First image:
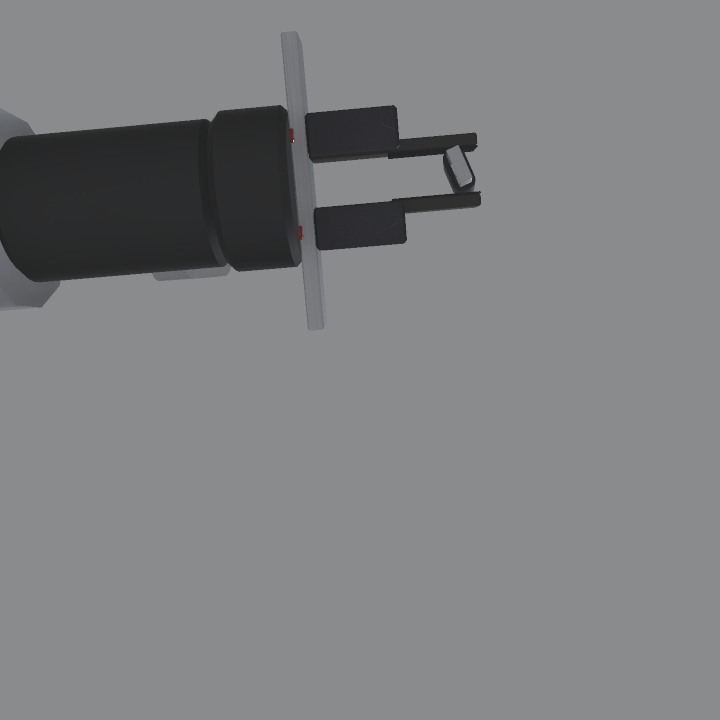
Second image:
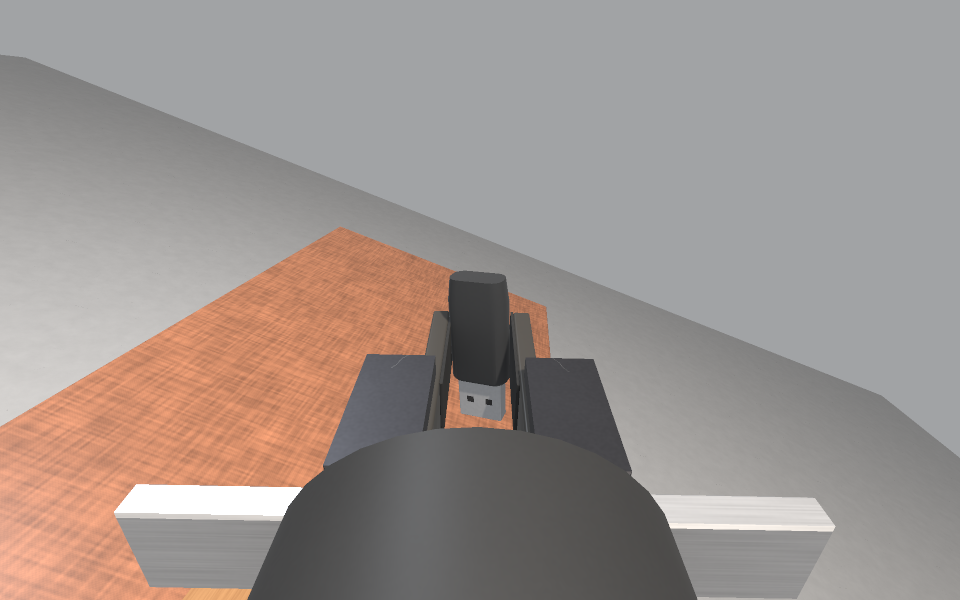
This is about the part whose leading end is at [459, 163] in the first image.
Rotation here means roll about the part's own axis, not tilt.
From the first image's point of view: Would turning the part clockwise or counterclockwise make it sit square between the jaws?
Clockwise

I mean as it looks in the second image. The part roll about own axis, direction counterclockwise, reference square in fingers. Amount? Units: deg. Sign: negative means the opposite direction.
-20

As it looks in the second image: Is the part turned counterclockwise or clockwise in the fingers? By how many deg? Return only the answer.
Clockwise, 20°
